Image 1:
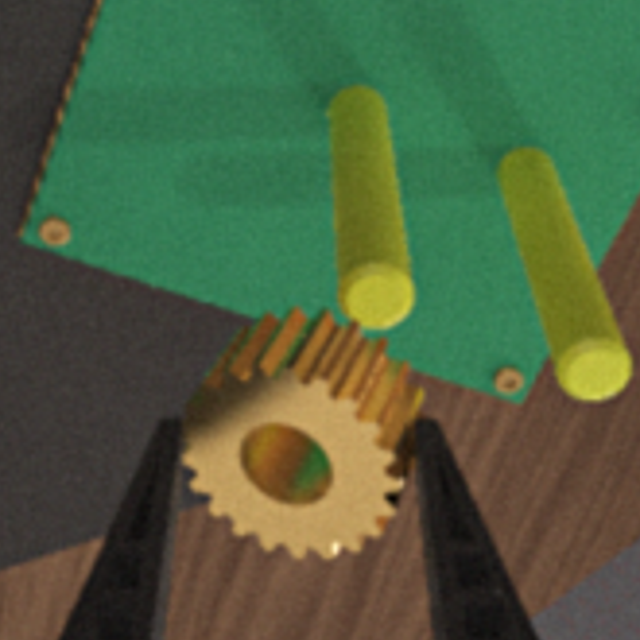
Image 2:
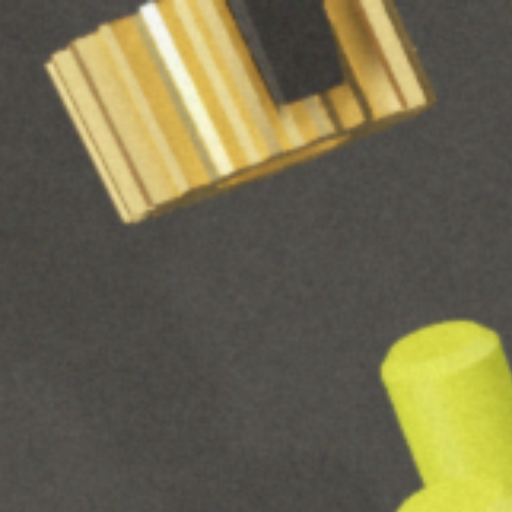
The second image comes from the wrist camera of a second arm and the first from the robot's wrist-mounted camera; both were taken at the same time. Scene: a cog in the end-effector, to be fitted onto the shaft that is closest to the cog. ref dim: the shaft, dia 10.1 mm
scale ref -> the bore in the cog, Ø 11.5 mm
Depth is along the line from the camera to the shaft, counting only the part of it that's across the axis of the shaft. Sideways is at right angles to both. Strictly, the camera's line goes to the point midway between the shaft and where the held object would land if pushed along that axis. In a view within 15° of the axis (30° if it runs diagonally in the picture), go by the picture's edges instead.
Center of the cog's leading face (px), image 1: (320, 401)
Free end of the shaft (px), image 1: (376, 301)
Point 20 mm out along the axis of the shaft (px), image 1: (385, 390)
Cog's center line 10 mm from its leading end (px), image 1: (294, 449)
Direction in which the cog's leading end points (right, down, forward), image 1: [0.32, -0.41, 0.85]
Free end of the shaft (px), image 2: (435, 342)
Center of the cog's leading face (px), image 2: (284, 161)
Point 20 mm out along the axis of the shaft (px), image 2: (349, 113)
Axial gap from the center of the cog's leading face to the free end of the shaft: 16.2 mm
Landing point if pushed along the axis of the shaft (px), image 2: (355, 341)
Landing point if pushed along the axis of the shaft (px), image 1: (318, 328)

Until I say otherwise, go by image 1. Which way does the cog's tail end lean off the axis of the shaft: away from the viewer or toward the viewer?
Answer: Toward

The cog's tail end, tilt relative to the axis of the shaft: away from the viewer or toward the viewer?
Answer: Toward

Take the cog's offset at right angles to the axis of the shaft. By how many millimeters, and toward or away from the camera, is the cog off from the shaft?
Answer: 3.8 mm away from the camera.

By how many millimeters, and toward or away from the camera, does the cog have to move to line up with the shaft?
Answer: 3.8 mm toward the camera.

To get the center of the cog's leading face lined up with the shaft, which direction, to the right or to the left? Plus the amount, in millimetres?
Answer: 7.9 mm right

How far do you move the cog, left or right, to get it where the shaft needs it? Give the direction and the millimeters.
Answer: 7.9 mm right

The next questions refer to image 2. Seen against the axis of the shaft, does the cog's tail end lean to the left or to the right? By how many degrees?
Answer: 4.4° left

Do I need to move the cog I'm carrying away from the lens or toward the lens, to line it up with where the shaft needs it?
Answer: I need to move it toward the lens.
